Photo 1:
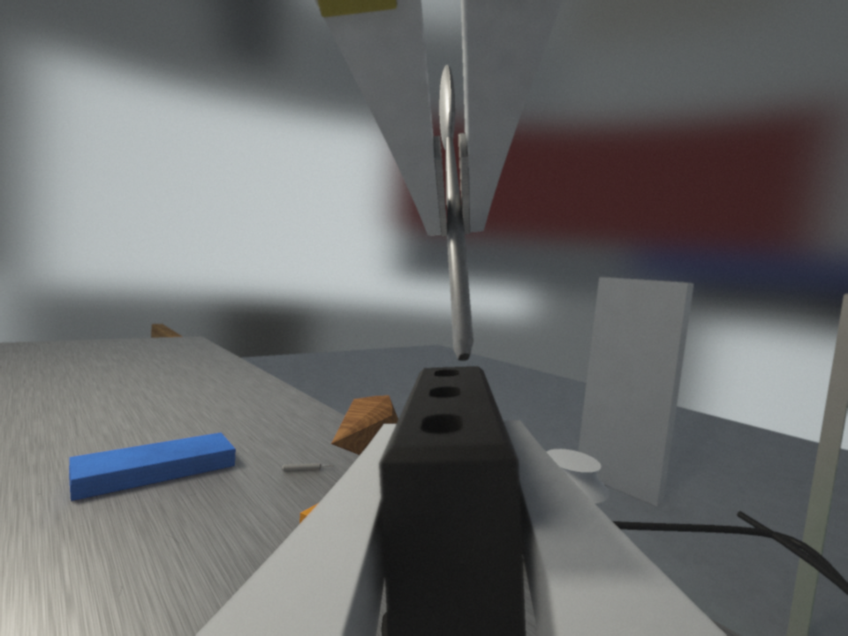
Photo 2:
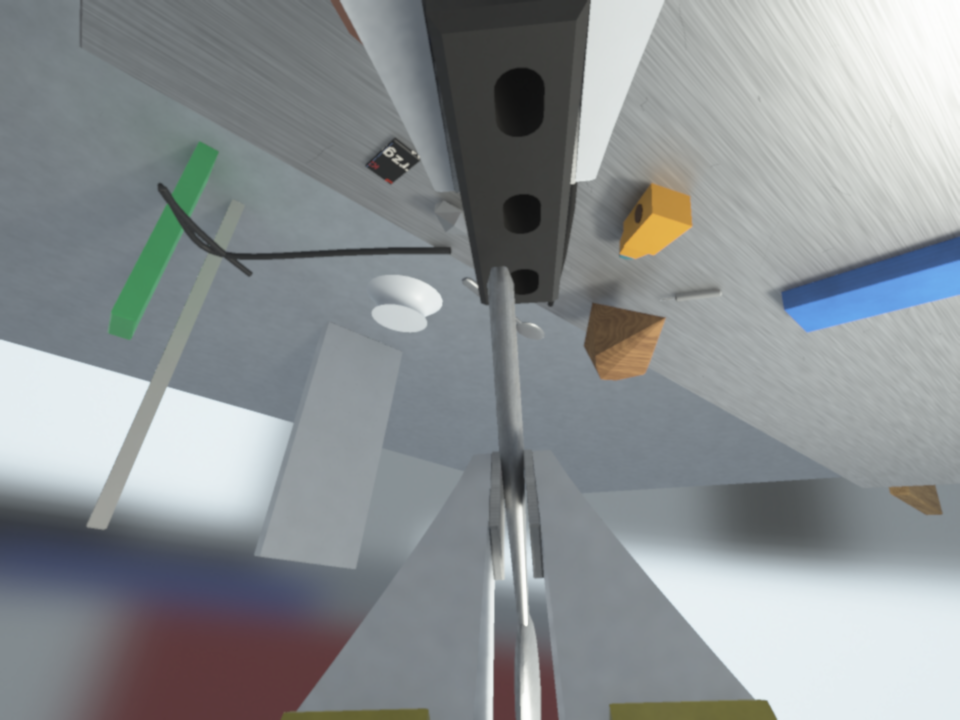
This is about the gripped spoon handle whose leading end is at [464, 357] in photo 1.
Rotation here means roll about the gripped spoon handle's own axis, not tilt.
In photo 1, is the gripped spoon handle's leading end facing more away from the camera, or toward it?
Toward
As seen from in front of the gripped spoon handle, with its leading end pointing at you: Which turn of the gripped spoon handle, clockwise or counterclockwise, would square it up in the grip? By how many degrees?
8.0 deg counterclockwise
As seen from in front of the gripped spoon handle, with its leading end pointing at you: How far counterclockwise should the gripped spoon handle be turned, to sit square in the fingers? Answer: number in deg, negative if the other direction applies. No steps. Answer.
+8.0
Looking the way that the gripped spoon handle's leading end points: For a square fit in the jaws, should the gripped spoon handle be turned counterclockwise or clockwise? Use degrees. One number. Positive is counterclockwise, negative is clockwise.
-8.0
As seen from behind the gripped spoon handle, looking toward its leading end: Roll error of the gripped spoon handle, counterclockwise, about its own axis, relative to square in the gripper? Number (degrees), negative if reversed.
+8.0
